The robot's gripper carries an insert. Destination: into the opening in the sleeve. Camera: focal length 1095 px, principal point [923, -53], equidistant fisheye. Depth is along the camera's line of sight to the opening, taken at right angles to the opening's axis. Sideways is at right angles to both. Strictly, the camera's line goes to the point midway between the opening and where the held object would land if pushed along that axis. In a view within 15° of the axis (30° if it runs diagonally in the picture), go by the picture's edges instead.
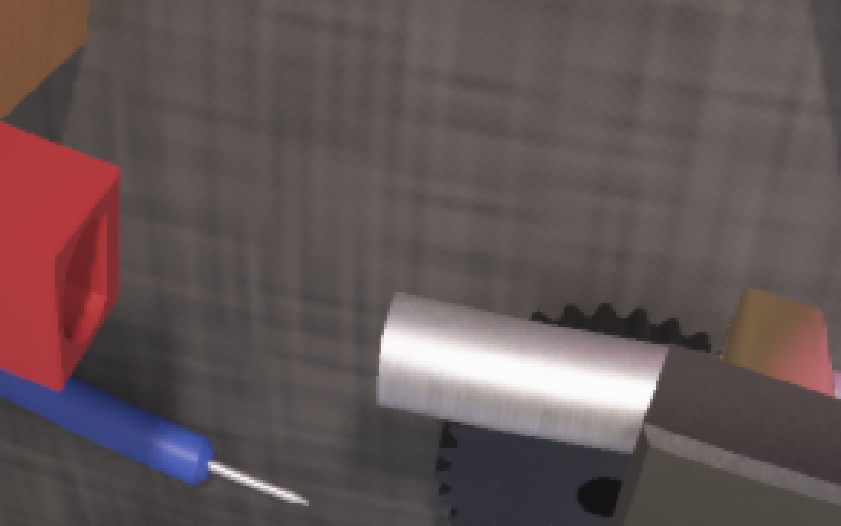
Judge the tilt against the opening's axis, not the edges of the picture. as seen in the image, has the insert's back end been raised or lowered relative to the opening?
it's been raised.
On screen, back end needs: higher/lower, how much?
Lower, 2°
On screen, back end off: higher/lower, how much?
Higher, 2°
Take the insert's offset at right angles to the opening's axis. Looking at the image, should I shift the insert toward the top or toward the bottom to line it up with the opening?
Shift it toward the bottom of the image.
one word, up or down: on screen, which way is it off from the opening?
up
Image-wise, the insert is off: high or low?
High
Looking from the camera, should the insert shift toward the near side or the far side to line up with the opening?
Near side
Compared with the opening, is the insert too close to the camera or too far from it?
Too far
